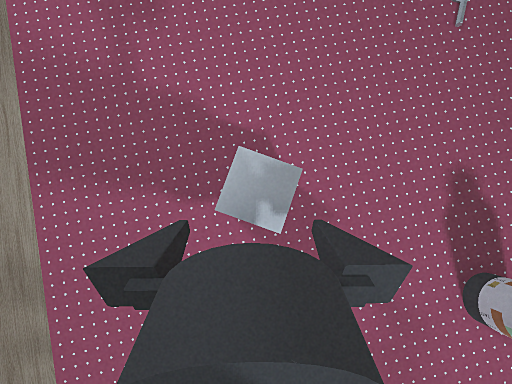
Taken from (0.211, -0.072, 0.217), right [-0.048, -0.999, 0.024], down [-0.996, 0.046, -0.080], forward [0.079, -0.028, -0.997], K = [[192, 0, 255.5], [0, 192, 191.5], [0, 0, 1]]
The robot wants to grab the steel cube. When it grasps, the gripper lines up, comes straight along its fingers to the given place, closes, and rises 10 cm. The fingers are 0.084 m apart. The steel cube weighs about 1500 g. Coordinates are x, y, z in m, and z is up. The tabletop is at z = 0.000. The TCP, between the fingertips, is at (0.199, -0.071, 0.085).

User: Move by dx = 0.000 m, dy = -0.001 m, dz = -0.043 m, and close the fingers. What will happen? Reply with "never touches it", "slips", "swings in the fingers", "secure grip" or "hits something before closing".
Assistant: slips

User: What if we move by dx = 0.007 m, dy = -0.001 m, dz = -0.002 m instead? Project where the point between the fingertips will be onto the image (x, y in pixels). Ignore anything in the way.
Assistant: (252, 214)

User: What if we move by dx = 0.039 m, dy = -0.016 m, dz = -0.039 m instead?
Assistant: (267, 176)

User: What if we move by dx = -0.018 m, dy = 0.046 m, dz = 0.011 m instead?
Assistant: (177, 259)

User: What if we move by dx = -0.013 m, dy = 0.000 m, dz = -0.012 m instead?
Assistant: (252, 241)

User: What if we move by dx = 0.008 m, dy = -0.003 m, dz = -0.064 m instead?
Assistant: (253, 211)

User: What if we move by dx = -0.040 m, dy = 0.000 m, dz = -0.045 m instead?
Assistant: (253, 266)

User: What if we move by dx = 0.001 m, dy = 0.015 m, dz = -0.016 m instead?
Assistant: (231, 223)

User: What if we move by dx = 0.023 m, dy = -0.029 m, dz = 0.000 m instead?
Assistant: (291, 190)
